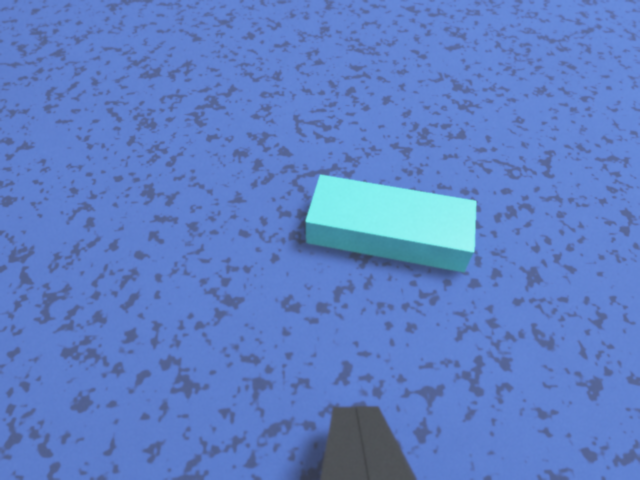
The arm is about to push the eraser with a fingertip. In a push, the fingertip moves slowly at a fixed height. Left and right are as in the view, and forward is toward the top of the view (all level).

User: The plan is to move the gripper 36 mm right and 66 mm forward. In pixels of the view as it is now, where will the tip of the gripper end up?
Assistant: (456, 215)

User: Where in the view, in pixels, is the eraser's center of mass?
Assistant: (390, 222)

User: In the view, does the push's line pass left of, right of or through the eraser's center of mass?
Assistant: Right of it

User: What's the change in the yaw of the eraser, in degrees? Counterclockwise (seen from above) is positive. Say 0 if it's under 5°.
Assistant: 36
